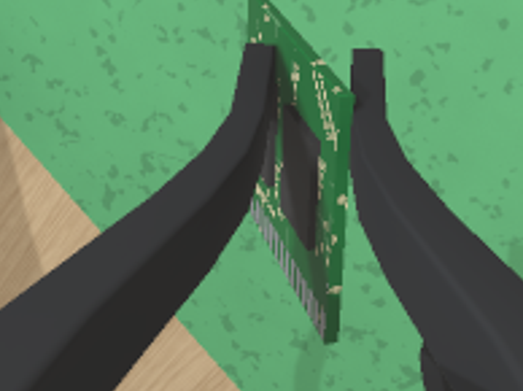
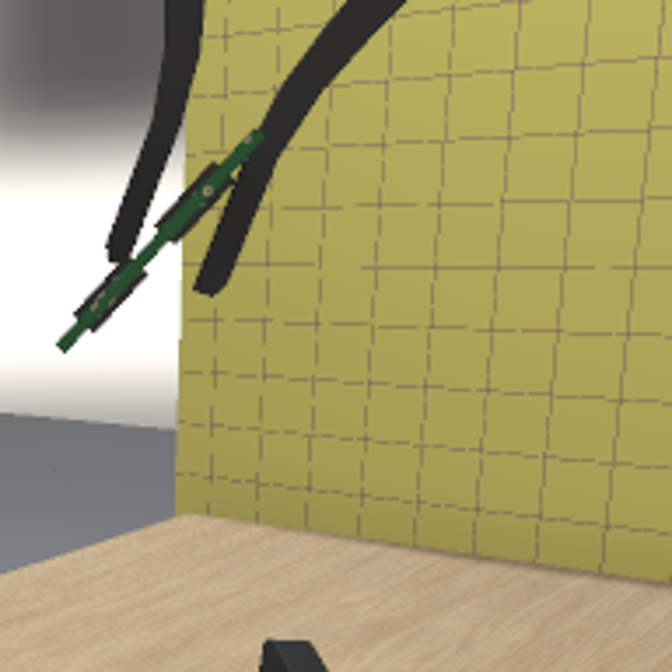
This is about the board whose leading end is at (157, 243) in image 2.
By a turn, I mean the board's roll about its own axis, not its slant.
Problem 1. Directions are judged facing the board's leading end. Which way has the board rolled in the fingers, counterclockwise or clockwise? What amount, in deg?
clockwise, 23°
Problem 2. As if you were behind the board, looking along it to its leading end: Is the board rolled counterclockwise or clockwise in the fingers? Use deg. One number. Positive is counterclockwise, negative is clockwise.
23
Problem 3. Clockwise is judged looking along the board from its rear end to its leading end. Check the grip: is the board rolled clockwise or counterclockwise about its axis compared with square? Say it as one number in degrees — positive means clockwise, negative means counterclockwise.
-23
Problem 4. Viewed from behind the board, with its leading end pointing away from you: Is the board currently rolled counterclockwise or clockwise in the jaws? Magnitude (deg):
counterclockwise, 23°
